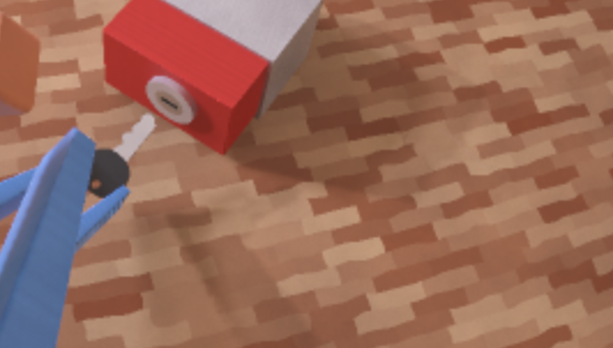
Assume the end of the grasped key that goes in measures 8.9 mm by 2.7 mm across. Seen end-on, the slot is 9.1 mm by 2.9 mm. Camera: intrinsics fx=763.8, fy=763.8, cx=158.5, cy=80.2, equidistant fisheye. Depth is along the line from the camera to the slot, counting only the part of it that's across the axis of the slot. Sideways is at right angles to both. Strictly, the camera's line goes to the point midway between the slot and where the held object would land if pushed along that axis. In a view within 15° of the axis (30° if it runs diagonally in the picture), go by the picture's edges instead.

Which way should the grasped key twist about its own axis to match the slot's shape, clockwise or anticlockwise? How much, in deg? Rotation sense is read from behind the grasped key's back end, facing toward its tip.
Hard to tell from this view: somewhere between 23 degrees clockwise and 30 degrees anticlockwise. I'd look again from closer, or from another side.

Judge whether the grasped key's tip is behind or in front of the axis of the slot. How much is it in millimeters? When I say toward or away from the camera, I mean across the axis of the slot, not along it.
Unclear from this view: probably between 11.0 mm in front and 1.0 mm in front. A closer look or another angle would help.

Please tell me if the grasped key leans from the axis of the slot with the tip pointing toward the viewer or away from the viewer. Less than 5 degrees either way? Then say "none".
Toward

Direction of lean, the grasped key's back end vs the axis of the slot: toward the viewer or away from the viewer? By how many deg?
Away, 15 degrees
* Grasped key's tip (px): [151, 116]
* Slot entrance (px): [169, 102]
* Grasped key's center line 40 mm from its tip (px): [93, 187]
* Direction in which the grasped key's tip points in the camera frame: [0.62, -0.75, 0.22]
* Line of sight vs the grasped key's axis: 80 degrees
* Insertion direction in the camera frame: [0.59, -0.66, 0.47]
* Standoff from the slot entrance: 13.2 mm
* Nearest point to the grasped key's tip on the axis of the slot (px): [151, 123]
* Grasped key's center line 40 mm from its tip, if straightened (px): [94, 182]
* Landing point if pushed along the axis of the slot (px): [169, 95]
